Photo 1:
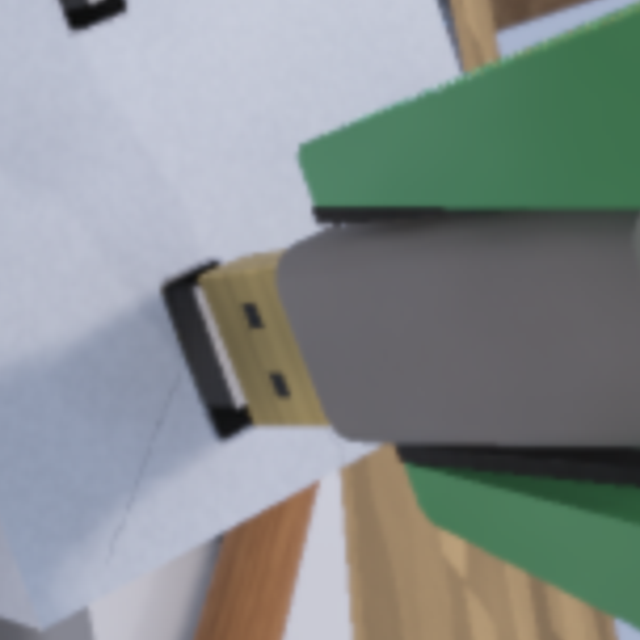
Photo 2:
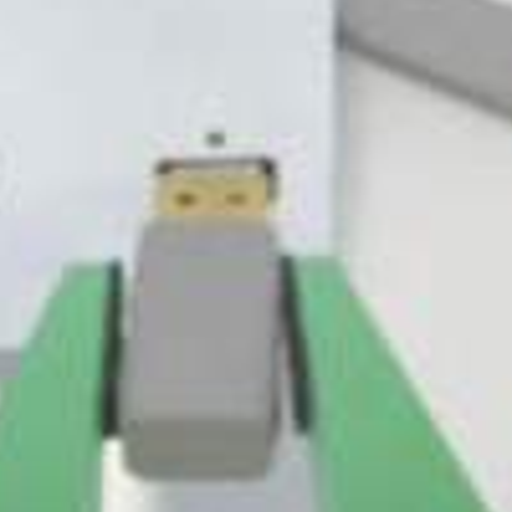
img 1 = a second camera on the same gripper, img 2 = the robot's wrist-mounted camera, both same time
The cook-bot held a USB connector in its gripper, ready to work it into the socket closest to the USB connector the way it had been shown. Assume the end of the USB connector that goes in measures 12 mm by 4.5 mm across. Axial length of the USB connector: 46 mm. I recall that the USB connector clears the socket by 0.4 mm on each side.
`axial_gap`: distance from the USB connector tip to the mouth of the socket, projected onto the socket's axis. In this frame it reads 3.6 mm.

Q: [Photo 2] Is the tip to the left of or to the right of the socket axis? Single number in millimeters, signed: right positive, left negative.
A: 0
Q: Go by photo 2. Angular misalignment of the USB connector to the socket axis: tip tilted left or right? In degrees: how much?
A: 3 deg right
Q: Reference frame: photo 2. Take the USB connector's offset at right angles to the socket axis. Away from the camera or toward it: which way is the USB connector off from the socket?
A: toward
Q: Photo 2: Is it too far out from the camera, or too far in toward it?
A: Too far in toward the camera, 1 mm.
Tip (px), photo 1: (249, 341)
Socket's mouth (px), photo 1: (218, 350)
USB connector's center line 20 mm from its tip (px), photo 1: (412, 329)
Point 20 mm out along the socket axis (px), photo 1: (379, 353)
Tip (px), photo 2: (212, 192)
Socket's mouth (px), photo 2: (216, 182)
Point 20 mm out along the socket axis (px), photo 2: (220, 276)
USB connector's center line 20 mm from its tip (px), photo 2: (206, 290)
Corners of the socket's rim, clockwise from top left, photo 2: (157, 162), (274, 159), (274, 201), (159, 204)
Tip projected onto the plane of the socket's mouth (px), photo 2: (212, 176)
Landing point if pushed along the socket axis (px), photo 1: (223, 341)
